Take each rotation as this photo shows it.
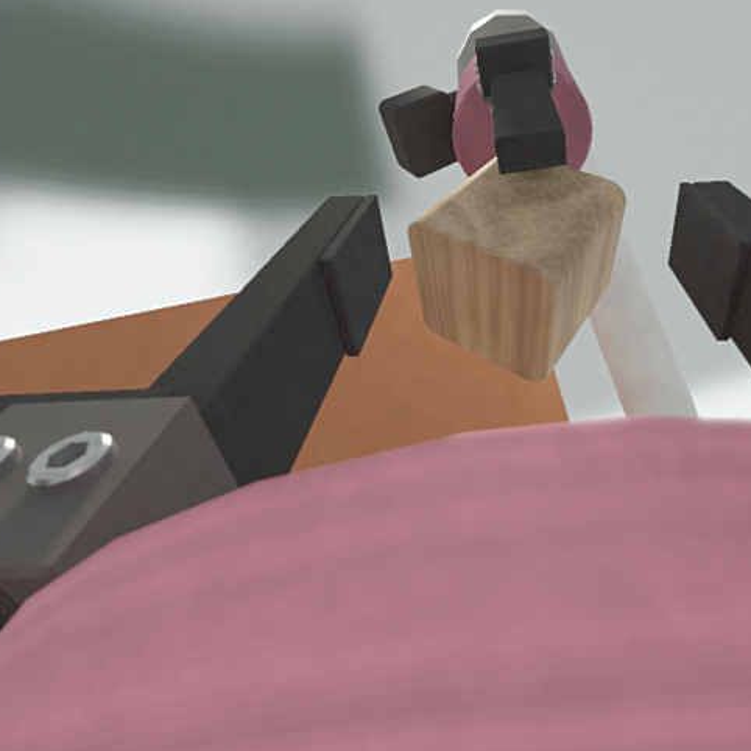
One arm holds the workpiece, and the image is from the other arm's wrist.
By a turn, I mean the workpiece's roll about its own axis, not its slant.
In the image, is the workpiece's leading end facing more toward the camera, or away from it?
Toward
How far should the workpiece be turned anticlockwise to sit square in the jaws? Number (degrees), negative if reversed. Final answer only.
+10.0
